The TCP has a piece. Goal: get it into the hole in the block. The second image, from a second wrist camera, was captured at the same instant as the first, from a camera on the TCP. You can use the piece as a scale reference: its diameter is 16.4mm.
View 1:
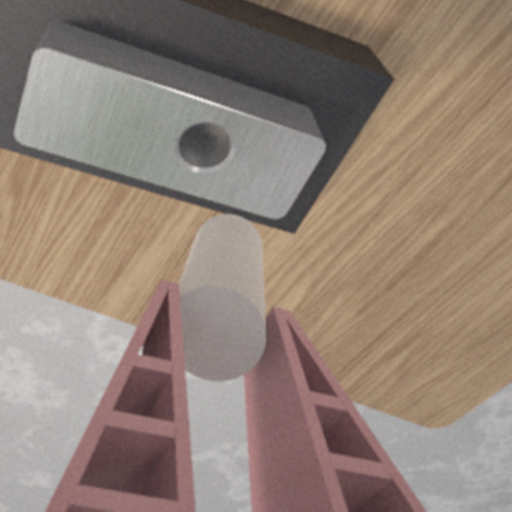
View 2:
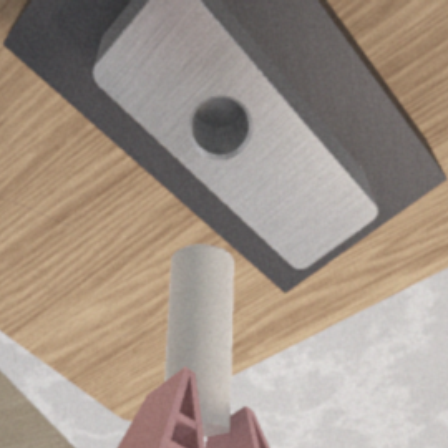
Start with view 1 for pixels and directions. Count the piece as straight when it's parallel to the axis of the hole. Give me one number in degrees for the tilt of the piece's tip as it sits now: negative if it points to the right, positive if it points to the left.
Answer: -5°

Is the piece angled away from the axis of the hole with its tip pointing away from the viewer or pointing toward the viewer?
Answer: away

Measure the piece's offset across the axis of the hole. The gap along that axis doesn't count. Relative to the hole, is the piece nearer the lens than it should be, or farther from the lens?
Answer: Nearer

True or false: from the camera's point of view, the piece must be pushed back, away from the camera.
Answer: True

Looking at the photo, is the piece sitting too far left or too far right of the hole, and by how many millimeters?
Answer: Too far right, 4 mm

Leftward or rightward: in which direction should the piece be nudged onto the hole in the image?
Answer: Leftward

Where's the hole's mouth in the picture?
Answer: [204, 148]

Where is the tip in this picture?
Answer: [228, 245]

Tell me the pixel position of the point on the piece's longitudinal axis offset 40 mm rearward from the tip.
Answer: [217, 318]

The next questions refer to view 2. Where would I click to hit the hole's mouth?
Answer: [220, 129]

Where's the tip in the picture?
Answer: [202, 258]

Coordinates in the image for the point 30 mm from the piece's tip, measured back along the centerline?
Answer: [198, 367]

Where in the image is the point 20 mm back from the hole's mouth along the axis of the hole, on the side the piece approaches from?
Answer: [222, 160]

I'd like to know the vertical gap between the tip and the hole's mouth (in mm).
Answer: 58 mm

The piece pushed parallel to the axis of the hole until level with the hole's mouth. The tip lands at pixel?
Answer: [201, 149]

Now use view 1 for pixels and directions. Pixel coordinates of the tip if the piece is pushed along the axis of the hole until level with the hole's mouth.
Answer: [213, 126]

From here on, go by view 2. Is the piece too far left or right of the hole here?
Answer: left

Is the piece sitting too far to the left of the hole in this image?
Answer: Yes

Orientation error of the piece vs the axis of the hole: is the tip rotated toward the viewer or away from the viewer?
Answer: toward
